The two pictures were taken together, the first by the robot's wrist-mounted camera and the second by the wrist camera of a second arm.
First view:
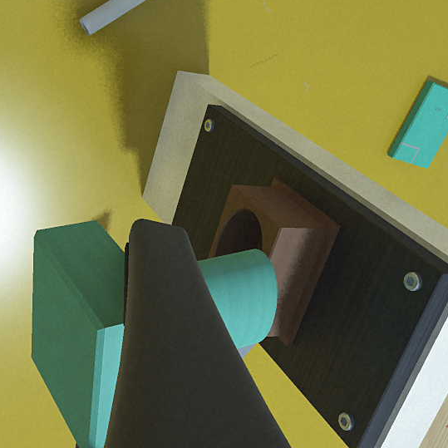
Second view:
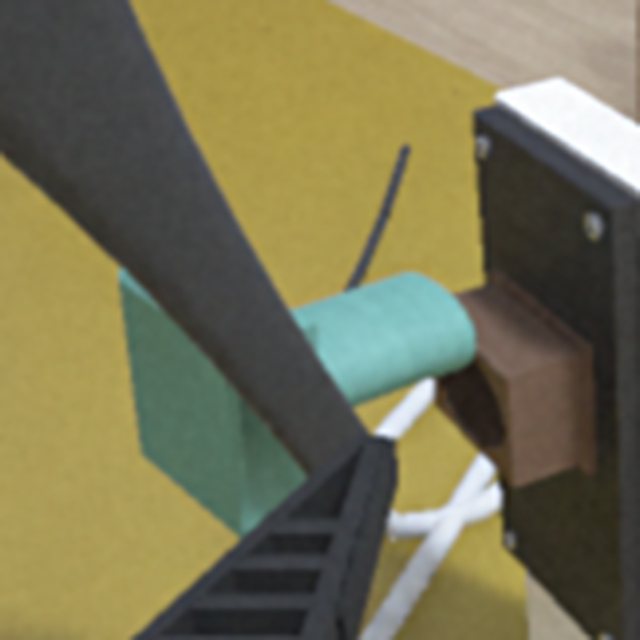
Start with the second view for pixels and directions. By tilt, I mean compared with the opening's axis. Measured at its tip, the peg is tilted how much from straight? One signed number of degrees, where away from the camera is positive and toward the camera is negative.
+11°
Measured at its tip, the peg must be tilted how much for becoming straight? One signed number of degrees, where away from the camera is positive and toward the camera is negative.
-11°
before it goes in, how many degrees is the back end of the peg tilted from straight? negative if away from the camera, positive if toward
+11°
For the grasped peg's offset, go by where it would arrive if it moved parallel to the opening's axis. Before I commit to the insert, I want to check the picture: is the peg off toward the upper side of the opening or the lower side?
It's off toward the upper side in the picture.
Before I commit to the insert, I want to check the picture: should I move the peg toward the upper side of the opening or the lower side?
Move it toward the lower side in the picture.
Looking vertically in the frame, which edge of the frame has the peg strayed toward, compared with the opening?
The top edge
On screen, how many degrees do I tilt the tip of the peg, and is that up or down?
2°, down
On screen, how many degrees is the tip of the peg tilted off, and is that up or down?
2°, up
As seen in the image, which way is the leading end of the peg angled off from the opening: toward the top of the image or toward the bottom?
top
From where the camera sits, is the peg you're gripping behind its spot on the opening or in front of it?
In front
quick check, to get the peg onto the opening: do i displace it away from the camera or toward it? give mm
away from the camera, 9.0 mm
